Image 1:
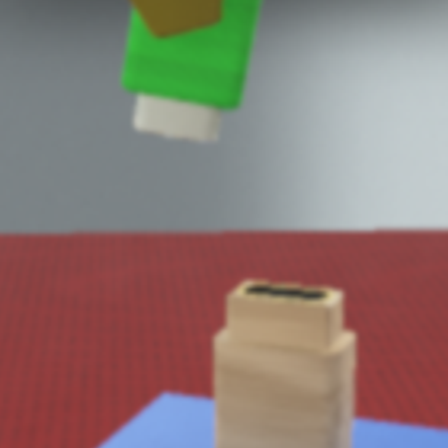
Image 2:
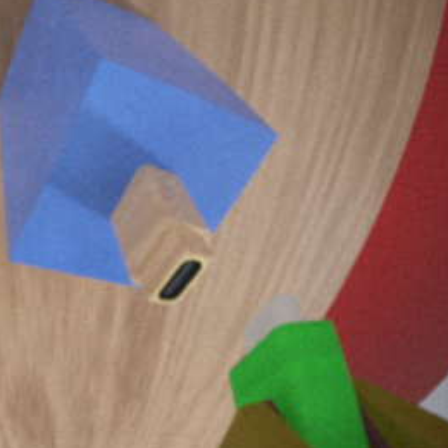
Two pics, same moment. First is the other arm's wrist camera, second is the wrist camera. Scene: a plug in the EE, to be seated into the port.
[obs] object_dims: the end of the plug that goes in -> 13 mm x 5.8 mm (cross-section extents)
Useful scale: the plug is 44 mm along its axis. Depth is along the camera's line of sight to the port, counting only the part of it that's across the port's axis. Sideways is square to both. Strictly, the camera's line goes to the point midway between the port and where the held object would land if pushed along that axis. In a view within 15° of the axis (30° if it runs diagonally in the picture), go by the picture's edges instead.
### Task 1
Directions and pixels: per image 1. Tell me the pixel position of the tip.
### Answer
(174, 133)
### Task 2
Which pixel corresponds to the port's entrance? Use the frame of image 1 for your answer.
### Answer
(285, 292)
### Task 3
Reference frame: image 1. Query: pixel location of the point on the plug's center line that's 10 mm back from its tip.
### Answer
(186, 69)
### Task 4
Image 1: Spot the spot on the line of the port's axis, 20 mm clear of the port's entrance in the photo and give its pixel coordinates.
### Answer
(287, 165)
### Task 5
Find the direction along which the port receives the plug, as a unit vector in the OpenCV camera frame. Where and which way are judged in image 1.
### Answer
[0.01, 0.97, 0.22]
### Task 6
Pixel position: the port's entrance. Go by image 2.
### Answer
(179, 280)
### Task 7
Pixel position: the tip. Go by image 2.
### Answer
(268, 314)
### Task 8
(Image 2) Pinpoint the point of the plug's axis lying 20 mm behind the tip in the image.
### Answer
(298, 431)
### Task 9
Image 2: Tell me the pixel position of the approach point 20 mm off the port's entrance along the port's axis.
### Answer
(208, 355)
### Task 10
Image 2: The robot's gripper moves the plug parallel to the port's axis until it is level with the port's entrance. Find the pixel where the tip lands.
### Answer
(216, 219)
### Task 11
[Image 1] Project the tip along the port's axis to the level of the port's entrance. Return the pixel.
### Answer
(175, 285)
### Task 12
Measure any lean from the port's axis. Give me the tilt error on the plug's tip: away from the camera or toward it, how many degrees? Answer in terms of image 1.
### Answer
Away from the camera, 3°
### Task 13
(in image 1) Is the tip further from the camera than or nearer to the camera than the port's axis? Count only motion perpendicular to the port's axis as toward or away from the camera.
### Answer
further
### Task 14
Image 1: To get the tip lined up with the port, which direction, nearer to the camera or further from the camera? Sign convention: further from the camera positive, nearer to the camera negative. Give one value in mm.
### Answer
-3.6
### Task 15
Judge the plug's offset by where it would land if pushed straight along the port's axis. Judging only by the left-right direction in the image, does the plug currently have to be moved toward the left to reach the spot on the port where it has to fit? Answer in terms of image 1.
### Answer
No
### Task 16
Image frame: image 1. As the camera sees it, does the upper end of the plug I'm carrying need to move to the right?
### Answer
No
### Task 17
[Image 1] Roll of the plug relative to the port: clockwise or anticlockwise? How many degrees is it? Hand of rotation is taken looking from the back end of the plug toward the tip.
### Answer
anticlockwise, 17°
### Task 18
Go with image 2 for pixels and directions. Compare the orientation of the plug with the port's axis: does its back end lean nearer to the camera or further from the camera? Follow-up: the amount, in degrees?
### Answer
further, 7°
